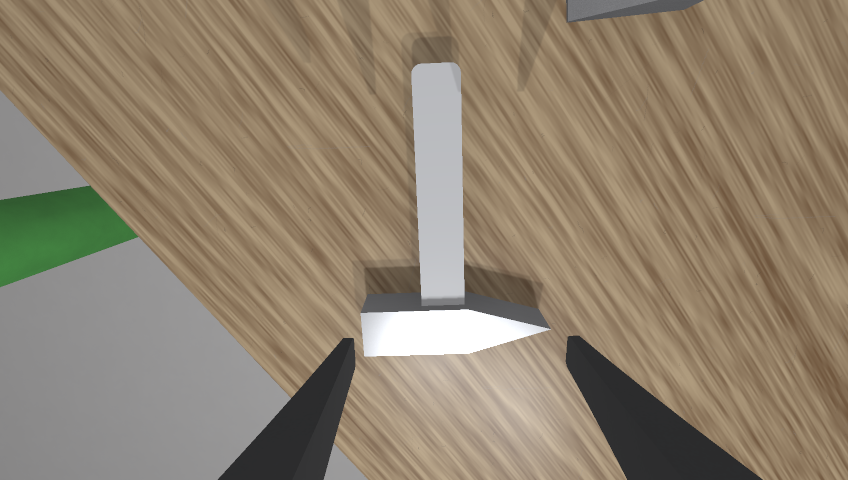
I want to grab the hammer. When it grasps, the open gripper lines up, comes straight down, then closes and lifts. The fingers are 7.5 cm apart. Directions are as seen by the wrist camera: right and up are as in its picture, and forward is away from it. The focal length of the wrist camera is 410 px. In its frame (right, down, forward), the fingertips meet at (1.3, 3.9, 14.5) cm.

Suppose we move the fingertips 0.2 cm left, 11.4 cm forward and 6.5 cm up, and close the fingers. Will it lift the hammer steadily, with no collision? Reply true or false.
false
